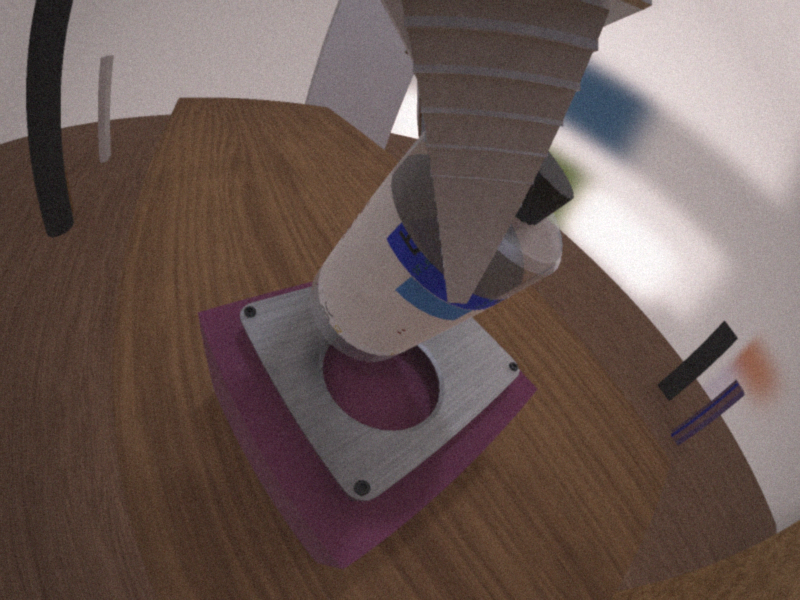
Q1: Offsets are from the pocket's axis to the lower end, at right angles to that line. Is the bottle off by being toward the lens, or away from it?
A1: Away from the lens, 15.9 mm.

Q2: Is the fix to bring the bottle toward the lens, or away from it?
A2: Toward the lens, 15.9 mm.

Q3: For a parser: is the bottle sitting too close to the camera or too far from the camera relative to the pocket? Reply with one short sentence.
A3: It is too far from the camera.

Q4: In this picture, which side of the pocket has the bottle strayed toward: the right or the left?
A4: It has strayed toward the left.

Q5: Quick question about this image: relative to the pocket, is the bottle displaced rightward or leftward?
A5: It's displaced leftward.

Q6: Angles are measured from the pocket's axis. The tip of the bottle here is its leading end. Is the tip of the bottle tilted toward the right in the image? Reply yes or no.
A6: no

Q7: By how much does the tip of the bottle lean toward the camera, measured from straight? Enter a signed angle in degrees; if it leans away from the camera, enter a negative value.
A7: -14°
